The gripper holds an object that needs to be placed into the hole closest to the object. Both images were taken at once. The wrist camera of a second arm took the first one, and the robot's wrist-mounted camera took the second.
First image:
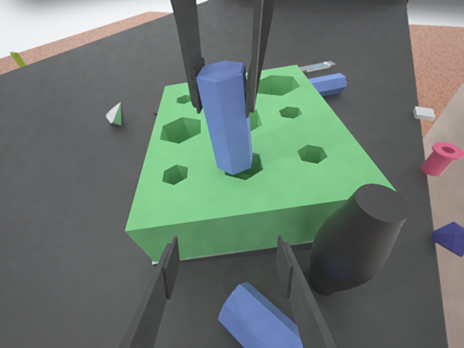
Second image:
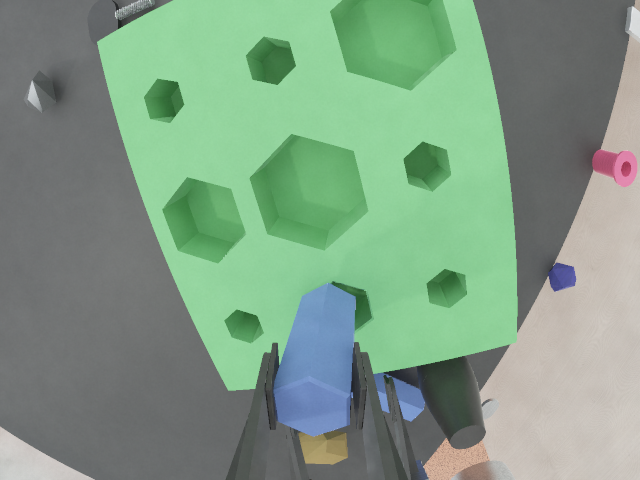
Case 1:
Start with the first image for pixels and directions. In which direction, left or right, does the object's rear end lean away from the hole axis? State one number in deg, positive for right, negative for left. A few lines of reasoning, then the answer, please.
Tip at (235, 162)
50 mm back along its center line: (226, 105)
If it were straight, that would be at (227, 107)
The difference has a component of 0.3 px left
At about 1.53 px/mm, that's 0.3 / 1.53 = 0.2 mm
Its rear end leans asin(0.2 / 50) = 0° that way
Answer: 0

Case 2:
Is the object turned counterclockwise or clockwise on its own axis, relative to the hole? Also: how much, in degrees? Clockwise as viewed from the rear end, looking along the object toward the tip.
clockwise, 13°

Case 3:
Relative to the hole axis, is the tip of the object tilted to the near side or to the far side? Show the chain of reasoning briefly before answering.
If it were straight, the object would be seen about 47° from end-on
It's seen about 48° from end-on
Its rear end leans 48 - 47 = 1° to the far side, so its tip points to the near side
Answer: near side

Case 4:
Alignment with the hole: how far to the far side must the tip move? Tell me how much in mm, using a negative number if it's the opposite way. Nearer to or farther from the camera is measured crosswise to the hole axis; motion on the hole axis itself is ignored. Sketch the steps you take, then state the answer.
The first image: tip at (235, 162), hole at (243, 164)
The second image: tip at (329, 308), hole at (341, 310)
Let g be the gap along the axis, d the offset away from the first image's camera, and s the offset to the right in the first image
s ≈ -5.9 mm
In the first image it looks 2.3 mm out along the axis: 0.72 g + 0.7 d + 0.02 s = 2.3
In the second image it looks -0.6 mm out along the axis: 0.53 g - 0.81 d - 0.24 s = -0.6
Solving: g = 0.6 mm, d = 2.9 mm
Answer: -2.9
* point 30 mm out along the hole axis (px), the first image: (239, 134)
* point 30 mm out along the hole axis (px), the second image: (338, 345)
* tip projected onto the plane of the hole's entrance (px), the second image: (329, 308)
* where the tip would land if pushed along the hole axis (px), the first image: (235, 162)

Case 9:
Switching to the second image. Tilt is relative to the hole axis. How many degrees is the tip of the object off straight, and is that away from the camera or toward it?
2°, away from the camera
